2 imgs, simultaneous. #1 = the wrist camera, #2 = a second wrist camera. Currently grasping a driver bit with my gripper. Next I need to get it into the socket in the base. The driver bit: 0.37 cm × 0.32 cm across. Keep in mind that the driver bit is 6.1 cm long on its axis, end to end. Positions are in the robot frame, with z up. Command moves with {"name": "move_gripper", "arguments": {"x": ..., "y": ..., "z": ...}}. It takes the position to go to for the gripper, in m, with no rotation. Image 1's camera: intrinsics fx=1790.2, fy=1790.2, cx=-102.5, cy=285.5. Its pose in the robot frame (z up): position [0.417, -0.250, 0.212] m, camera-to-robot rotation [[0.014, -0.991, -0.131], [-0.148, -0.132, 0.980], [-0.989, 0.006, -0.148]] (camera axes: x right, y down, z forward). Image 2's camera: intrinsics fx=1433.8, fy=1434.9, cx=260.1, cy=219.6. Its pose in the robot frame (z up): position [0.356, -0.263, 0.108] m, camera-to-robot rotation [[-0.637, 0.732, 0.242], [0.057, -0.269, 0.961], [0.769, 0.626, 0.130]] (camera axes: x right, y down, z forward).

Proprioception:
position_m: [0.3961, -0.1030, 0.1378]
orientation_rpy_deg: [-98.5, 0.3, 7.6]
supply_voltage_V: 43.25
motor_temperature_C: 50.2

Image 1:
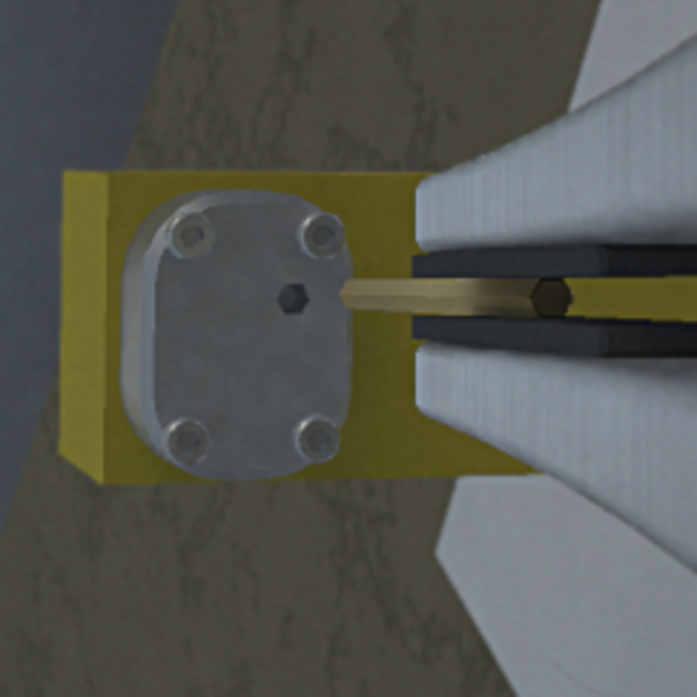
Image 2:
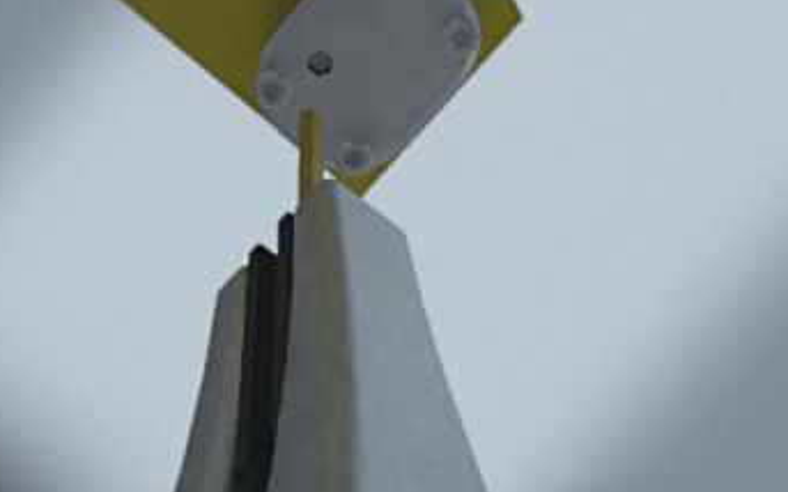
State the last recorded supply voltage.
43.25 V
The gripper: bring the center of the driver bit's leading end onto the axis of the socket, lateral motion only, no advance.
{"name": "move_gripper", "arguments": {"x": 0.3935, "y": -0.1031, "z": 0.1359}}
